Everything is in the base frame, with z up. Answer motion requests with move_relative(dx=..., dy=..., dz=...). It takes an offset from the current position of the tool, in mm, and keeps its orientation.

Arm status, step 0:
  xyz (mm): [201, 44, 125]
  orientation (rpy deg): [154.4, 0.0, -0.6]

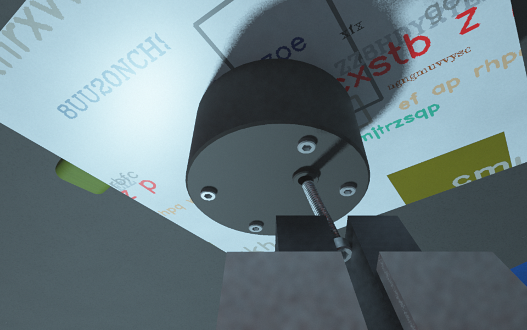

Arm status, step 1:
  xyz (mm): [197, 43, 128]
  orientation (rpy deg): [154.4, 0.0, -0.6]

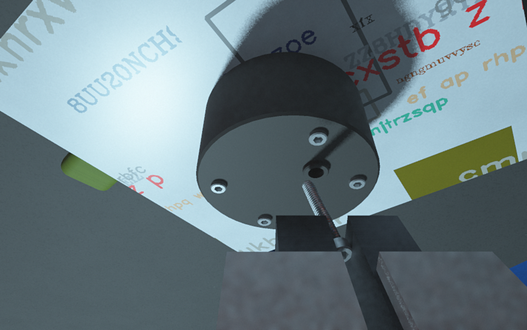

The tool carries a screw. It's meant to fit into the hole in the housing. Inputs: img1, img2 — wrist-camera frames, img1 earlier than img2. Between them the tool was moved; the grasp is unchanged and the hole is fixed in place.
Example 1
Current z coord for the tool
128 mm

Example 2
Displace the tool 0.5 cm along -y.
move_relative(dx=0, dy=-5, dz=0)

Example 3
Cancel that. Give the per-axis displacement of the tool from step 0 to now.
[-4, -1, 3]
